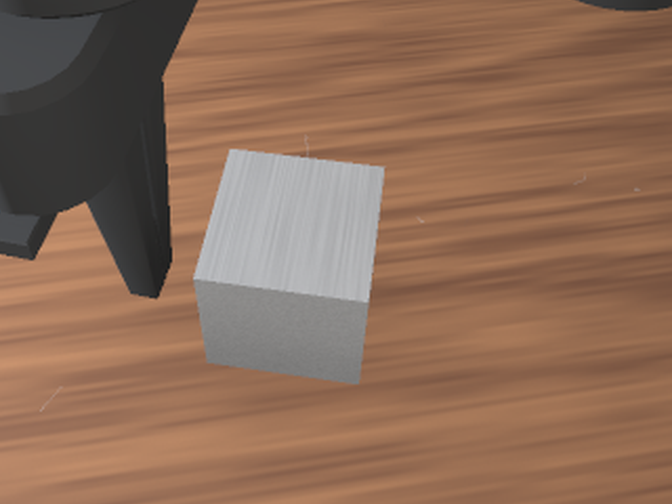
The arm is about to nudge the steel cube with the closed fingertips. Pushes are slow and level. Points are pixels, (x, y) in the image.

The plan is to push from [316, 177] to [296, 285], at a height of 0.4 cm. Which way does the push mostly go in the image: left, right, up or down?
down

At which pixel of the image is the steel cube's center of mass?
[294, 266]

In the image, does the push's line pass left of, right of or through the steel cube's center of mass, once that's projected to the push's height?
Through it

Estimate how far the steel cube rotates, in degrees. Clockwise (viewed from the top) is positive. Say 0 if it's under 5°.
0
